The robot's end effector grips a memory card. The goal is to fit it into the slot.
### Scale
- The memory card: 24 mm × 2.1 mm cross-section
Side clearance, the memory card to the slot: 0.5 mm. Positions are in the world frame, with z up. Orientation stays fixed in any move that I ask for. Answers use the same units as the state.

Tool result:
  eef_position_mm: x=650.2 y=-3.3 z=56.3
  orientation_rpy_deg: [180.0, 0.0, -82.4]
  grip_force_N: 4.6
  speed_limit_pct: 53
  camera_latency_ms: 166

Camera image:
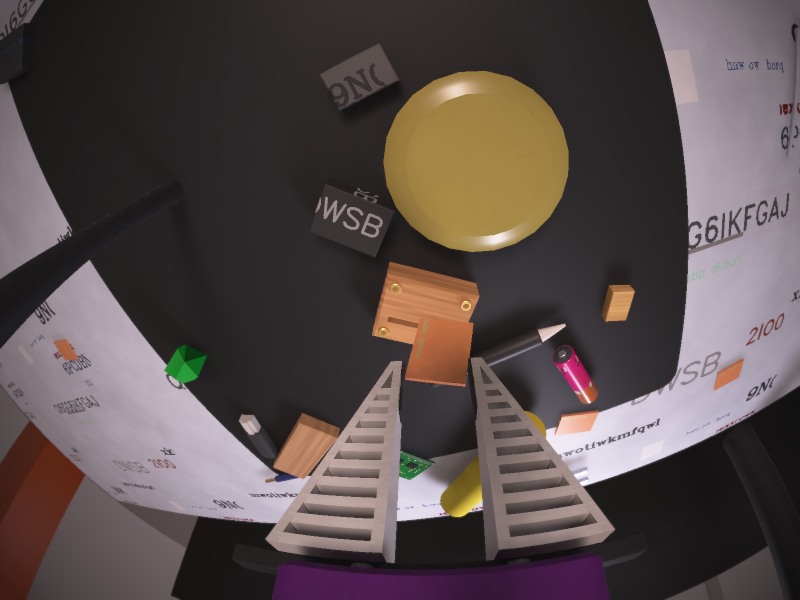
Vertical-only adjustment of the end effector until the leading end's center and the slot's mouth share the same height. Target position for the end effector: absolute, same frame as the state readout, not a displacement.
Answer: x=650.2 y=-3.3 z=38.7
